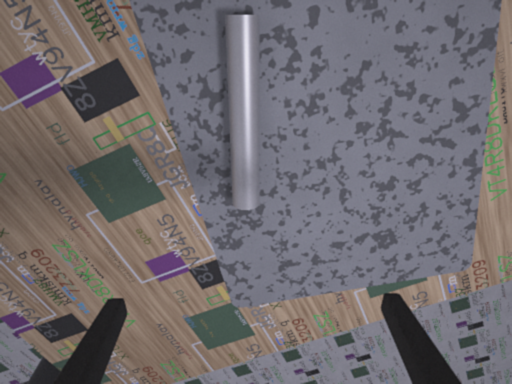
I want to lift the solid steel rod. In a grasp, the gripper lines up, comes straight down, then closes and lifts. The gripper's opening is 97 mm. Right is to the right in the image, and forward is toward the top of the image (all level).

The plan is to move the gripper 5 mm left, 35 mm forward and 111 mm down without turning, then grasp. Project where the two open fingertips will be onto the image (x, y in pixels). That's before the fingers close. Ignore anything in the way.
(164, 126) and (322, 124)

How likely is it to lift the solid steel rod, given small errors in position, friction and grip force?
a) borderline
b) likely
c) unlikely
a

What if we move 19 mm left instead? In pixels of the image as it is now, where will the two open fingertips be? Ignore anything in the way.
(75, 305) and (331, 300)

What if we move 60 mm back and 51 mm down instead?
(171, 313) and (335, 310)

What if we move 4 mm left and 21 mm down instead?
(132, 269) and (357, 265)

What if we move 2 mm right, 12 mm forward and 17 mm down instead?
(139, 250) and (377, 246)
